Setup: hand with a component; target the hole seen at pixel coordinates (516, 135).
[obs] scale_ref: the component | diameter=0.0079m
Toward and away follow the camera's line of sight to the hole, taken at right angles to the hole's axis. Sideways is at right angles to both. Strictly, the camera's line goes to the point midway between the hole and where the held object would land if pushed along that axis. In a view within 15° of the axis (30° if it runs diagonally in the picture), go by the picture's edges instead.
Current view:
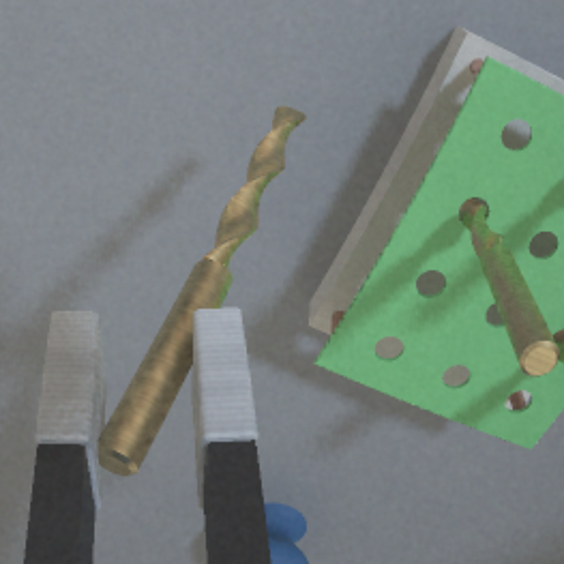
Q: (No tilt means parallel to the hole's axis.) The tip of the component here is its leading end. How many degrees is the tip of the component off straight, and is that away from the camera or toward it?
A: 13°, toward the camera
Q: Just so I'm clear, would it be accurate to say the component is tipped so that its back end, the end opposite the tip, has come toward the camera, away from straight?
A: No
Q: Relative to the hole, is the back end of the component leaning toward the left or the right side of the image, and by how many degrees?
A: Toward the left side, 20 degrees
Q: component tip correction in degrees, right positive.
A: -20
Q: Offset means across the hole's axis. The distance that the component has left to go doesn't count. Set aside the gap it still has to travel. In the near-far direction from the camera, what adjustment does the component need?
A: Move it farther from the camera.
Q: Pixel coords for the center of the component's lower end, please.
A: (291, 113)
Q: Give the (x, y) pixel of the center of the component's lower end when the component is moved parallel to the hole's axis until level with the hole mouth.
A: (293, 100)
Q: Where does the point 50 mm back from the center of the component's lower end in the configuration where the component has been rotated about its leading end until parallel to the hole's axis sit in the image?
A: (278, 184)
